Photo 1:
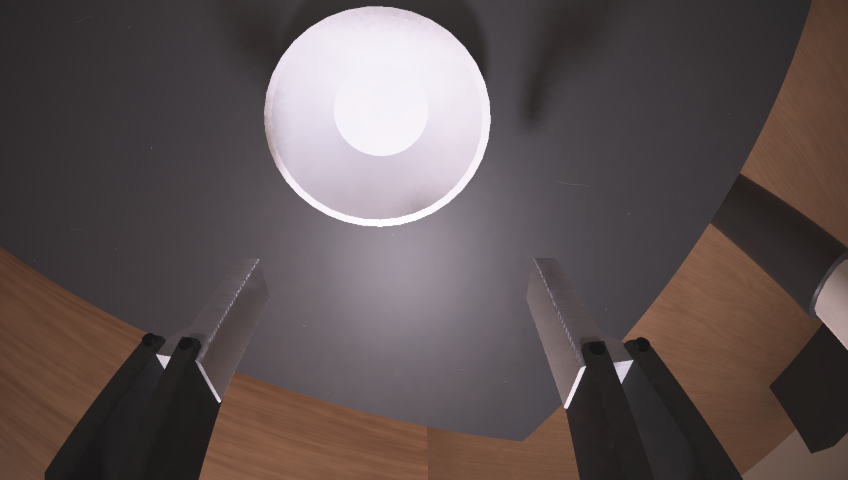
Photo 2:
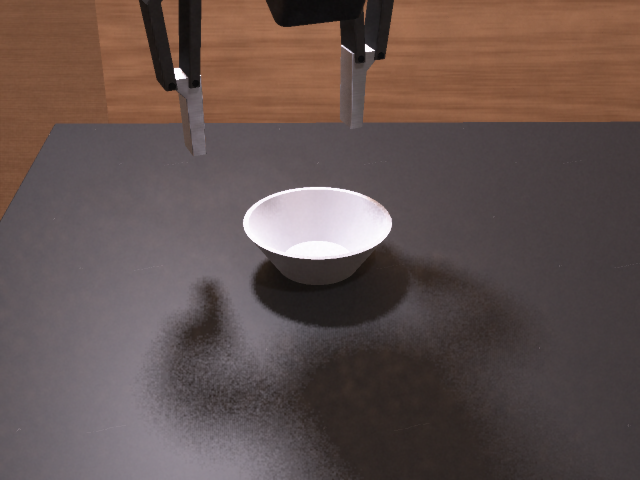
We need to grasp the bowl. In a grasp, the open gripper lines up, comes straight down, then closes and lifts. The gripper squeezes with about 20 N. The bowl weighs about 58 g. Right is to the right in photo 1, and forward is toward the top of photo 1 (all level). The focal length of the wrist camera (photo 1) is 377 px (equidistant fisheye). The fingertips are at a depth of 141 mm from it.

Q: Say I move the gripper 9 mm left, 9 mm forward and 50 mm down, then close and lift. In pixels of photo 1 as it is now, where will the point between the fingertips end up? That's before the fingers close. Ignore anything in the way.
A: [381, 204]

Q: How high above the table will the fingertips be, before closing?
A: 26 mm

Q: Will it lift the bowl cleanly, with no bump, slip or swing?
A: No
